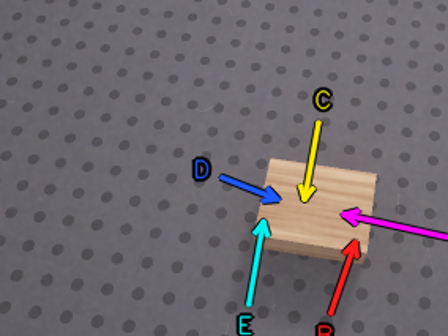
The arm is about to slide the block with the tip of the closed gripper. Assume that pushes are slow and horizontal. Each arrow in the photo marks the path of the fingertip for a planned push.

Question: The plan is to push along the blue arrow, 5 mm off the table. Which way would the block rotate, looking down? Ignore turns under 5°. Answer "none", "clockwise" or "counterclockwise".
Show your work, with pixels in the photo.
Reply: The push goes from [221, 177] to [277, 199].
In the photo, it goes mostly right.
The center of mass is at [316, 211].
The push's line passes through the center of mass.
Pushing right, through the center of mass, slides it with almost no turn.
Answer: none
